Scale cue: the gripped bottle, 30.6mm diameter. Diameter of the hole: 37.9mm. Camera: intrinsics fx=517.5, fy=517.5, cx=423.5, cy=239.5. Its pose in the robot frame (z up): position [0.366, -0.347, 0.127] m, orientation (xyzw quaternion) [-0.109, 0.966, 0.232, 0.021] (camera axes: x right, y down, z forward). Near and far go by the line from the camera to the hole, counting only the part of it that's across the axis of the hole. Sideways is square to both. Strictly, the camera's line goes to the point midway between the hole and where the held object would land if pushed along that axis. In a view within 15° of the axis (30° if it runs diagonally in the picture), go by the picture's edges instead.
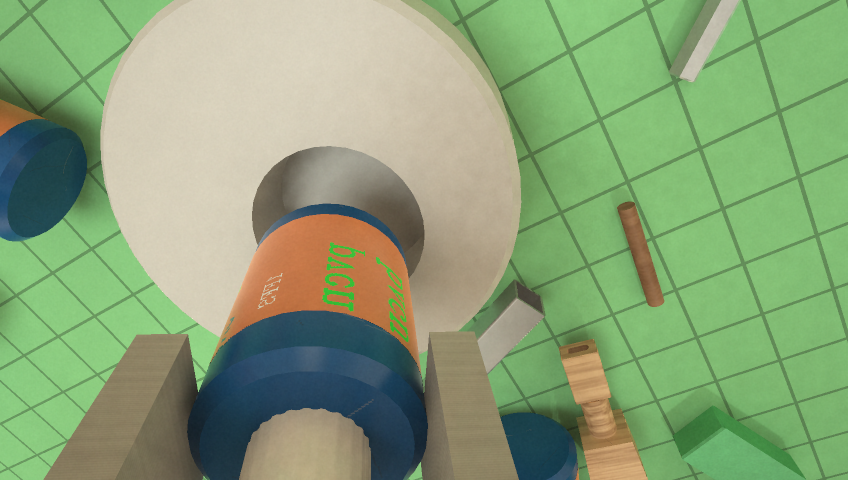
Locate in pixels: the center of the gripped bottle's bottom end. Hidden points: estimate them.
[332, 268]

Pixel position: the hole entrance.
[337, 231]

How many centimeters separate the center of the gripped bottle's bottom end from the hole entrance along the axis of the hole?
0.83 cm

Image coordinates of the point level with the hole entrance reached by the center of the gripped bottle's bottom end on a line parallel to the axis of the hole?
[341, 249]

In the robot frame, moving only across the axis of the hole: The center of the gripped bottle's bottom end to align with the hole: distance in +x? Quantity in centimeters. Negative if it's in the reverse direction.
0.14

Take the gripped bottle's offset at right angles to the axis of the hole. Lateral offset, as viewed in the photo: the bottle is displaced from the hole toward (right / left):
Right

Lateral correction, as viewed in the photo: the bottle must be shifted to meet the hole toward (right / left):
Left

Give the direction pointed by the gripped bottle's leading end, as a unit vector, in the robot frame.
[0.19, 0.03, -0.98]

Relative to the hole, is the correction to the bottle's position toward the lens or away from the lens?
Toward the lens

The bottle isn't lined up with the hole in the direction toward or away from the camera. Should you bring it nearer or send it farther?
Nearer

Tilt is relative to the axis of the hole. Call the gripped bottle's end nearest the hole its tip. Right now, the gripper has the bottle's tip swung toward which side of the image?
Left

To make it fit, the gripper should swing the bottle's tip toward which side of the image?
Right

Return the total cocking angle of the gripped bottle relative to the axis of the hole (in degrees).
11
